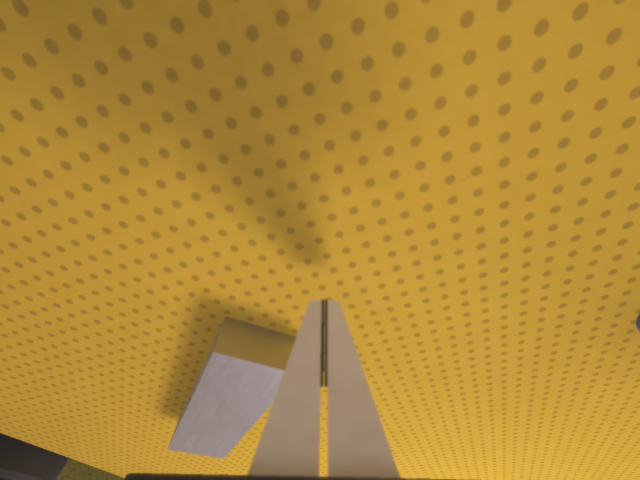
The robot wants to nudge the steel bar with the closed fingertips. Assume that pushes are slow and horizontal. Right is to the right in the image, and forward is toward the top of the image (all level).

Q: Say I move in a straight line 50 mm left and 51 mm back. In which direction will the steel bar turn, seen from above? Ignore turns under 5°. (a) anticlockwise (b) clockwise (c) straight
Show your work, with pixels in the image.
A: The push goes from [324, 304] to [225, 368].
In the image, it goes mostly left.
The center of mass is at [224, 402]. Projected to the push's height, it's at [222, 408].
The push's line passes above the center of mass.
Pushing left, above the center of mass, turns it counterclockwise.
Answer: a

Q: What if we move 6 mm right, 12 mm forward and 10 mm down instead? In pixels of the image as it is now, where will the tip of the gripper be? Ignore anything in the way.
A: [340, 266]

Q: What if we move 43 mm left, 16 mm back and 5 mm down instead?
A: [228, 318]

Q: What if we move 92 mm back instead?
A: [322, 406]

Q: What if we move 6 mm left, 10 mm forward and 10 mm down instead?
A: [310, 267]
